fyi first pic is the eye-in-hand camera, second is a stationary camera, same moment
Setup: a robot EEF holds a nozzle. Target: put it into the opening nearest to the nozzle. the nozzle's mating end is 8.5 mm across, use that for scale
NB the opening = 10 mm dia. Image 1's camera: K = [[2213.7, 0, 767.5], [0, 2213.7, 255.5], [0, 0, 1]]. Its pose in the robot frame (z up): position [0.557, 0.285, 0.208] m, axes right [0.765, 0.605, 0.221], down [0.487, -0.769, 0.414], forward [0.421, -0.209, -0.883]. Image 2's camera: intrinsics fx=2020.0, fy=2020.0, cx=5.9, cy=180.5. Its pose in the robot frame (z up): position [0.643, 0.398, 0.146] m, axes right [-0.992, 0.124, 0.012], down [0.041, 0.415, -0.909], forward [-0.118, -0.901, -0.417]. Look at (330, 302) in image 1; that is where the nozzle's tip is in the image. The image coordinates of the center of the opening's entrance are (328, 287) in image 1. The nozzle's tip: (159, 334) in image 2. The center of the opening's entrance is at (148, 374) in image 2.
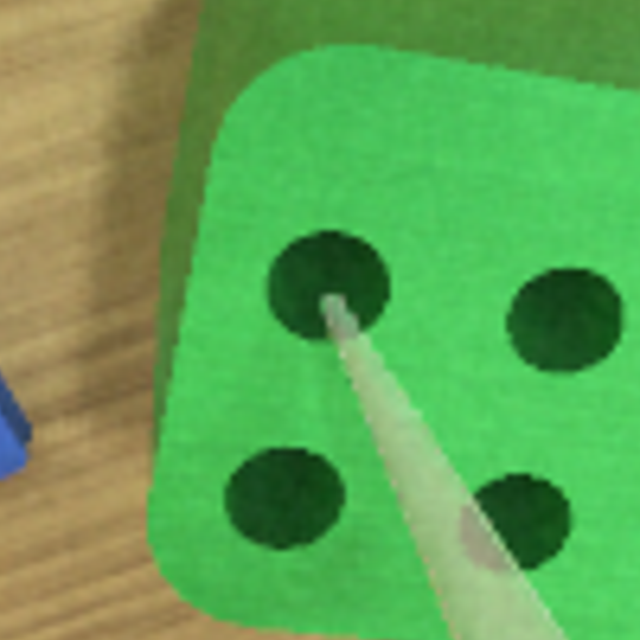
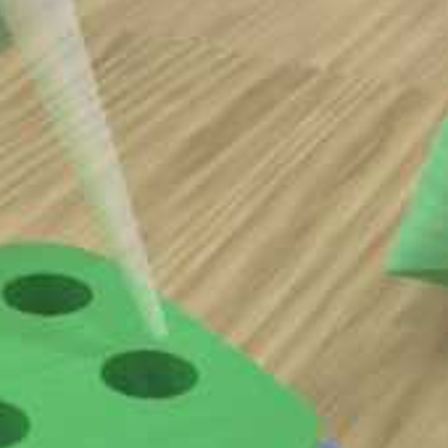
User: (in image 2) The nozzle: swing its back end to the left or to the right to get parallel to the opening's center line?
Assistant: right

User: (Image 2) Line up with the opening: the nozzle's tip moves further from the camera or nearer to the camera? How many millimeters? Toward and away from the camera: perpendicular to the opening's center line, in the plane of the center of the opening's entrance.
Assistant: further, 0.7 mm

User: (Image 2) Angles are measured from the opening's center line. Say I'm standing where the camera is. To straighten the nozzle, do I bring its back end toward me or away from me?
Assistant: Away

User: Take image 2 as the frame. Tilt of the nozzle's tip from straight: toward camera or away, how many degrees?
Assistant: Away, 2°

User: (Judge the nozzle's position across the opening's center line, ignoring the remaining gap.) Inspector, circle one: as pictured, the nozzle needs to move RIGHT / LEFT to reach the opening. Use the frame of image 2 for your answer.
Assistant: Left

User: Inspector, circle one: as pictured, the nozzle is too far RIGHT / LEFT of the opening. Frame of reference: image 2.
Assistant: Right

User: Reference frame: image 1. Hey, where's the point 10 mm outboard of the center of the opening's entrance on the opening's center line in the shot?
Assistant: (334, 343)

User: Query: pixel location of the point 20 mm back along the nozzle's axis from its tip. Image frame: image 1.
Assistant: (418, 469)

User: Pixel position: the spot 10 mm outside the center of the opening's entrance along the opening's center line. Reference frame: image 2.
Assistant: (153, 286)

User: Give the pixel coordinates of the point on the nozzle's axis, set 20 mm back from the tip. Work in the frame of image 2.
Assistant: (94, 161)

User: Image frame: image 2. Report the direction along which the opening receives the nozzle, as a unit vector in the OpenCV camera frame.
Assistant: [-0.01, 0.91, 0.42]

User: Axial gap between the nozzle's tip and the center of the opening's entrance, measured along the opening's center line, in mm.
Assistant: 5.0 mm

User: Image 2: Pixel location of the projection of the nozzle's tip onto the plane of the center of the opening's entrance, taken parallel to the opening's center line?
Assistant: (157, 377)

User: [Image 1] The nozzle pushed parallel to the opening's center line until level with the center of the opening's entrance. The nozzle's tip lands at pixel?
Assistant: (327, 275)
